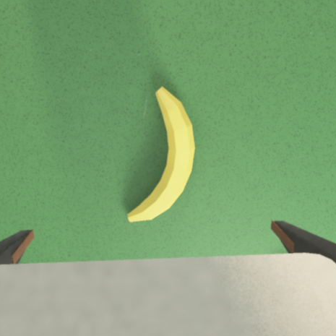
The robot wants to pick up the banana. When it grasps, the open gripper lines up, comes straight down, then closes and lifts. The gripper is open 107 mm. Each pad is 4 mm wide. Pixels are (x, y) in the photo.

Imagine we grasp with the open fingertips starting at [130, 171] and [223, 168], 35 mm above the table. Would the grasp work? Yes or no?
No
